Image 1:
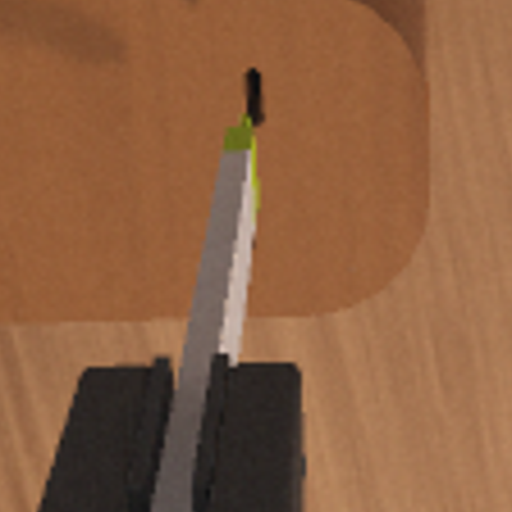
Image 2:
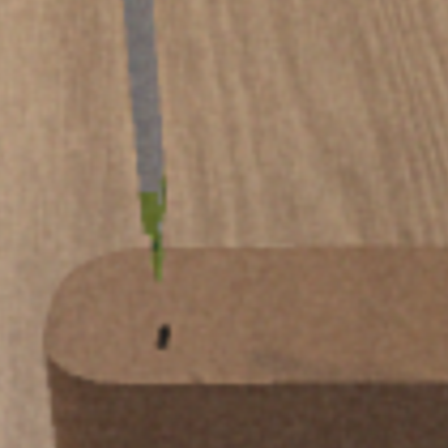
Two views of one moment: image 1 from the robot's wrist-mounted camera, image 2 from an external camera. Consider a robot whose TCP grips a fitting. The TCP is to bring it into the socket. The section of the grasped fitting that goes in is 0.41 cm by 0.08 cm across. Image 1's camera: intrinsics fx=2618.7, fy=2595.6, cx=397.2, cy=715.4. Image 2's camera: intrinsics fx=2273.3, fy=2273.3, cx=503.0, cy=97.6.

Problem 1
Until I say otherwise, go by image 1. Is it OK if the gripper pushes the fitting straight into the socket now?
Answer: Yes. It's lined up and straight, so guide it straight in.
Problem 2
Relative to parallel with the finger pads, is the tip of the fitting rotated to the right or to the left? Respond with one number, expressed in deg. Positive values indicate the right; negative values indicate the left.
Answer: 0.0
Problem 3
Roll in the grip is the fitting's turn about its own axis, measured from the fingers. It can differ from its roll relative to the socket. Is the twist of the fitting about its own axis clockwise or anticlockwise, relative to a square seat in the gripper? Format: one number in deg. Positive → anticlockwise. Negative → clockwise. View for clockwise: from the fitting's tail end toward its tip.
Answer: 0.0
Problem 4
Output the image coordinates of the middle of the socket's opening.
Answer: (253, 97)
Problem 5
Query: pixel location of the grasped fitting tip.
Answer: (248, 130)
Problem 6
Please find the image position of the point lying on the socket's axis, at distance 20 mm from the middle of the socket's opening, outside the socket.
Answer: (238, 189)
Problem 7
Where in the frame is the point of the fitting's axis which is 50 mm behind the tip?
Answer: (202, 416)
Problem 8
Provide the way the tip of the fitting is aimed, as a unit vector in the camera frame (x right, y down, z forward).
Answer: [0.01, -0.53, 0.85]
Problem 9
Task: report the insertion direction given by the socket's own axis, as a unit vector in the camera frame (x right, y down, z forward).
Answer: [0.01, -0.53, 0.85]
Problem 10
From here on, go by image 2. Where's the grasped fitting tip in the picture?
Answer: (159, 279)
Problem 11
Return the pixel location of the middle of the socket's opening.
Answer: (164, 336)
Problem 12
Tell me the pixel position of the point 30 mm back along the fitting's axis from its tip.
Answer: (140, 30)
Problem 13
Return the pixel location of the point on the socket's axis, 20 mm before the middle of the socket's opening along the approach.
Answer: (151, 178)
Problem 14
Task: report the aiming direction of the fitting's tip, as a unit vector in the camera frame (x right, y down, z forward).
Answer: [-0.01, 0.88, 0.48]
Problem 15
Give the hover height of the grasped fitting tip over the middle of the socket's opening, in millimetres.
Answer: 7.4 mm
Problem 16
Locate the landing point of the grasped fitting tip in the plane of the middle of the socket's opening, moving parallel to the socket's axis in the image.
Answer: (164, 336)
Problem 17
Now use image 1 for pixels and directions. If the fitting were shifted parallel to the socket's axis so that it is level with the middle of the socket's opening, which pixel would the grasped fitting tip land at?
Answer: (253, 97)
